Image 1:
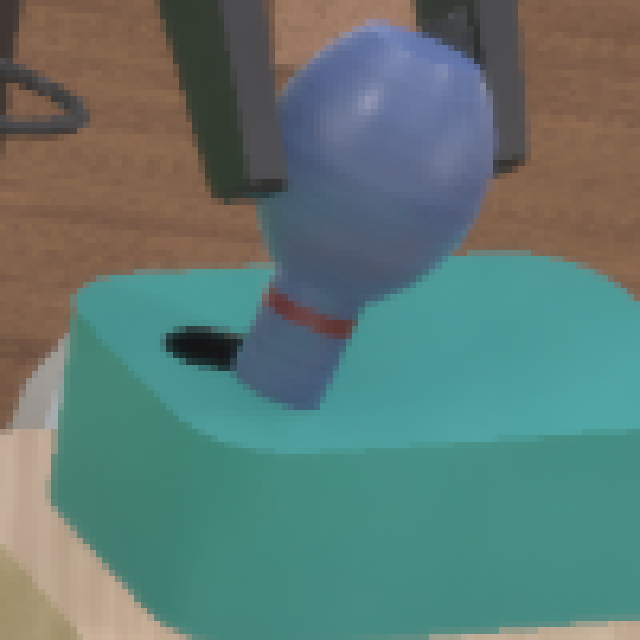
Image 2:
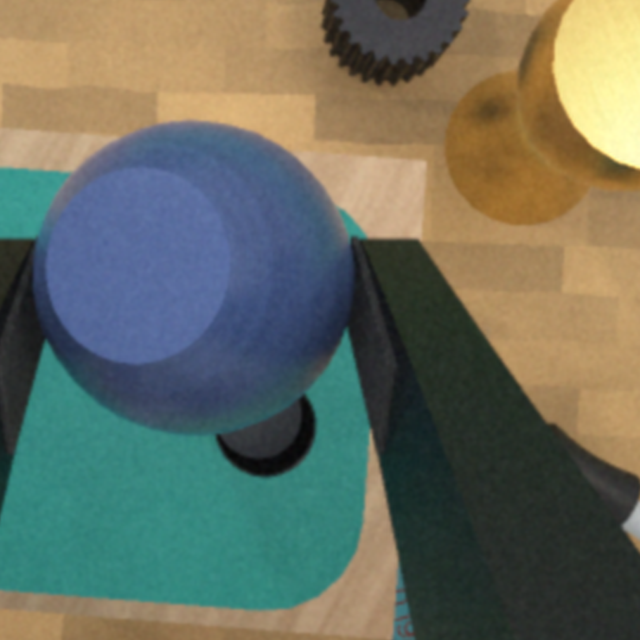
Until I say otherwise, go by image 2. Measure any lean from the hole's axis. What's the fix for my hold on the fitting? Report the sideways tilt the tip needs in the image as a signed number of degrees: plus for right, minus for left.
-17°
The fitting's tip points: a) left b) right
b
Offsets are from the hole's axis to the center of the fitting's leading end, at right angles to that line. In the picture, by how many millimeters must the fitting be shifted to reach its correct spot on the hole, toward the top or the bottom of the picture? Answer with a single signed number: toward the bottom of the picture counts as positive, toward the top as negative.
+14.1 mm
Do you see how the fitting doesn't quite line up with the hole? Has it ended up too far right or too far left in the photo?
It's ended up too far right.
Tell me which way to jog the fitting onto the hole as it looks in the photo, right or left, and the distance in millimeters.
Left, 0.6 millimeters
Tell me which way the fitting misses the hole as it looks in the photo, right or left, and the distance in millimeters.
Right, 0.6 millimeters
